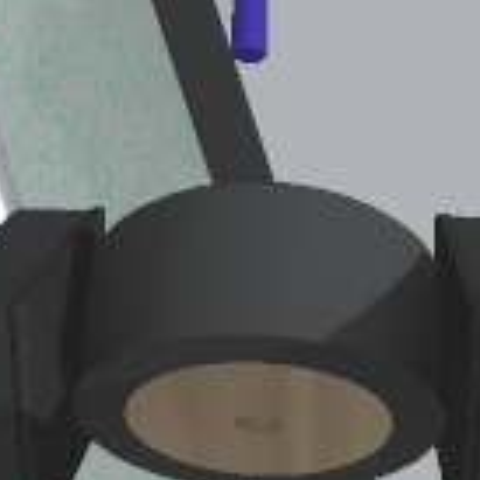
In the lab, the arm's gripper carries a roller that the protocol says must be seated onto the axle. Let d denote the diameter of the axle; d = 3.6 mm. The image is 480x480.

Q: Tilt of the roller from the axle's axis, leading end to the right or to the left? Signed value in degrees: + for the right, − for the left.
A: 2.8

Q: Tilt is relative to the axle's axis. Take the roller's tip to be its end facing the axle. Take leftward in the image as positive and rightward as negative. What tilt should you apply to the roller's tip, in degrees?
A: 2.8°

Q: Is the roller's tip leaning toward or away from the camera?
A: It's leaning away from the camera.

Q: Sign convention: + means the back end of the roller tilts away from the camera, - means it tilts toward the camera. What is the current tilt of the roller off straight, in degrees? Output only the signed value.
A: -11.2

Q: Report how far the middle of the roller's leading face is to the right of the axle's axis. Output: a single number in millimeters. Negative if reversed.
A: 1.5

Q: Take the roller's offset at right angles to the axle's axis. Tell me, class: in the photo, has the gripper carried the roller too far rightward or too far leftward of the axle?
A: It has carried it too far rightward.

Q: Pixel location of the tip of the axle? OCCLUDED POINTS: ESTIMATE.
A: (249, 55)

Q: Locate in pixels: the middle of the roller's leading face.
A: (265, 279)

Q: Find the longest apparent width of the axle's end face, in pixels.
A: 37 px

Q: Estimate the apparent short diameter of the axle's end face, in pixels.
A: 20 px

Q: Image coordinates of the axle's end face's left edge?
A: (231, 55)

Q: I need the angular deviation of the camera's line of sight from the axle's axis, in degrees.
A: 58.2°

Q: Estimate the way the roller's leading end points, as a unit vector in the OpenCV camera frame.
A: [0.02, -0.81, 0.59]

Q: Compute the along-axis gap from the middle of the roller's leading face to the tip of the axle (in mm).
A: 22.9 mm

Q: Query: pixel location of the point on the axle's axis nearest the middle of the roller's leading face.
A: (248, 276)

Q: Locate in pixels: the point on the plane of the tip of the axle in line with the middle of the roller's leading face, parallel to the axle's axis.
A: (265, 60)
